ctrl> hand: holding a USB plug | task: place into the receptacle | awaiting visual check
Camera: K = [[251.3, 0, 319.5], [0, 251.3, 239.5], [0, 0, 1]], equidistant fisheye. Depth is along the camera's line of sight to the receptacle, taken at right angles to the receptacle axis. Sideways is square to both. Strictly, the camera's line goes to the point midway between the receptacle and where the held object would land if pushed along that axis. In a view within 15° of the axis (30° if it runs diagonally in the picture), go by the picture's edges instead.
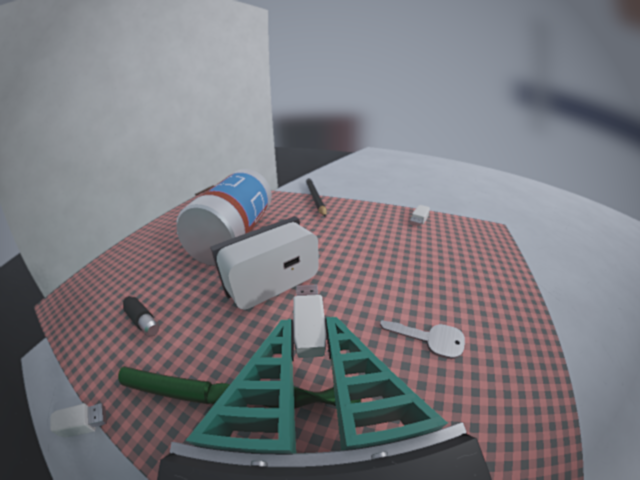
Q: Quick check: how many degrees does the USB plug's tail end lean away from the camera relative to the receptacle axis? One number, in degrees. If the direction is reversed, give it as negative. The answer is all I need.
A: -21

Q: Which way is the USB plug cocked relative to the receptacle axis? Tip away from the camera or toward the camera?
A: Away

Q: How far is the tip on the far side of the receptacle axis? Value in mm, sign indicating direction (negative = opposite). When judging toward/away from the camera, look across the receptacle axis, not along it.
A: -5.2

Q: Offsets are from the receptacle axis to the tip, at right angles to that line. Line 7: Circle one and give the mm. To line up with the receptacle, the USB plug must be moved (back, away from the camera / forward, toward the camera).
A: Back, away from the camera, 5.2 mm

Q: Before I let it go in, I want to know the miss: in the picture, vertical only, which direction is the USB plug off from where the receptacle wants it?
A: Down

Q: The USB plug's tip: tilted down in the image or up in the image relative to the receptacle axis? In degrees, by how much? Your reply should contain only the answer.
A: Up, 28°

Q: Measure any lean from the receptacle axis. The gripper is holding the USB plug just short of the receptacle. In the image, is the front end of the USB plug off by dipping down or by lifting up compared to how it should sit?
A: up
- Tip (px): [306, 287]
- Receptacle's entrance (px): [291, 262]
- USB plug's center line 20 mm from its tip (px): [308, 312]
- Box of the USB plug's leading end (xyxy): [296, 284, 317, 291]
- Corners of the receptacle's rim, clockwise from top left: [283, 263], [298, 256], [299, 262], [284, 268]
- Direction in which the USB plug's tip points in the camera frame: [-0.08, -0.50, 0.86]
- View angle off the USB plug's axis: 41°
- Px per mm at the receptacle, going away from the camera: 1.1
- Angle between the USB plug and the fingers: 0°
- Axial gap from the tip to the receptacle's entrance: 28.0 mm
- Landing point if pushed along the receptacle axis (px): [281, 265]
